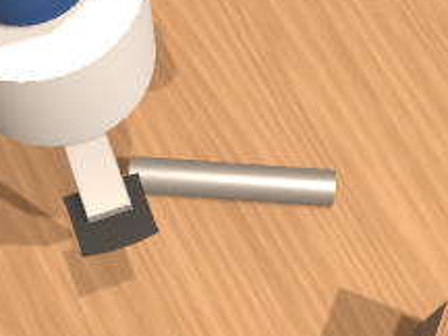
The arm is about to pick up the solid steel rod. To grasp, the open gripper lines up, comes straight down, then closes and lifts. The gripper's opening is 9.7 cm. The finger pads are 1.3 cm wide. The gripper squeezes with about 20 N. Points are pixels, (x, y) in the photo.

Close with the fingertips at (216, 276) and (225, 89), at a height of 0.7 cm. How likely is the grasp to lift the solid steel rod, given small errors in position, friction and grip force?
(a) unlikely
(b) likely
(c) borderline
b
